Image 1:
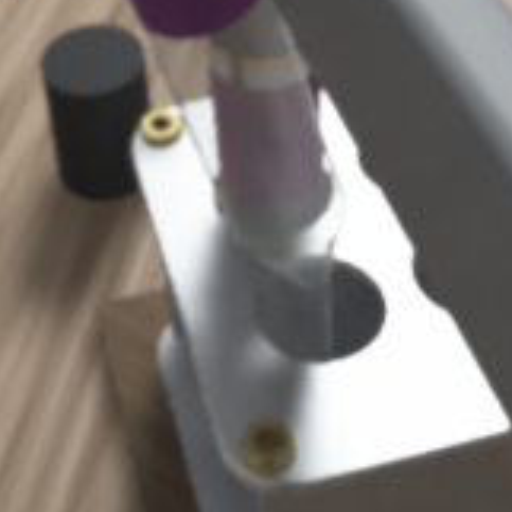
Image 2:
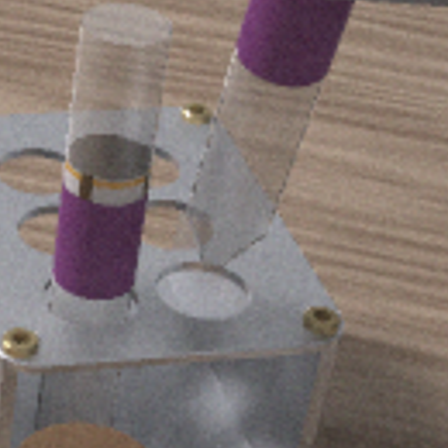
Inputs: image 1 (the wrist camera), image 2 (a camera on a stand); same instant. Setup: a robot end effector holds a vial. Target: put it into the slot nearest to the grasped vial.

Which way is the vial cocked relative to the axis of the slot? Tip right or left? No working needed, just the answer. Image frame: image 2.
Left
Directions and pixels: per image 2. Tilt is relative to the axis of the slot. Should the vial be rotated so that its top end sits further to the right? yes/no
no
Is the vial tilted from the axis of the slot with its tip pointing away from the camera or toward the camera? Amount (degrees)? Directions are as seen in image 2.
Away, 11.8°
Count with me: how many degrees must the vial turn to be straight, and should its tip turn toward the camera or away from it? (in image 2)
11.8 degrees, toward the camera.
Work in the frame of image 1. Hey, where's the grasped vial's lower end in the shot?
[314, 277]
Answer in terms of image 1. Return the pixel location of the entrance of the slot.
[320, 307]
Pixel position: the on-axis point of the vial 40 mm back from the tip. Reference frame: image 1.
[230, 65]
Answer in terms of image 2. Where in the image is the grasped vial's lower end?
[211, 264]
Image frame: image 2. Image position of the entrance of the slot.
[203, 289]
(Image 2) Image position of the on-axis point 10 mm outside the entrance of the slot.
[211, 247]
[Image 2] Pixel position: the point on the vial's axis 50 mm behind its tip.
[279, 65]
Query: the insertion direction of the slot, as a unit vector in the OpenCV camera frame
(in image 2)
[-0.05, 0.82, 0.58]
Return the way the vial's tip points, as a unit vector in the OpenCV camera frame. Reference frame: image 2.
[-0.09, 0.67, 0.74]
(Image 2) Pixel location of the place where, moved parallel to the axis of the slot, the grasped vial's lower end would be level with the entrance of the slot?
[206, 292]
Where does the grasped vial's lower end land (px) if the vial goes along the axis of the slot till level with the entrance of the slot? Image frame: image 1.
[316, 311]
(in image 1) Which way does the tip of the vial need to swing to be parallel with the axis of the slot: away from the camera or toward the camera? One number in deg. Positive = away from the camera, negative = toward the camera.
-3.9
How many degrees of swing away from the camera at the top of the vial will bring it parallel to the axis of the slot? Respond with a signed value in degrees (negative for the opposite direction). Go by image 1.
3.9
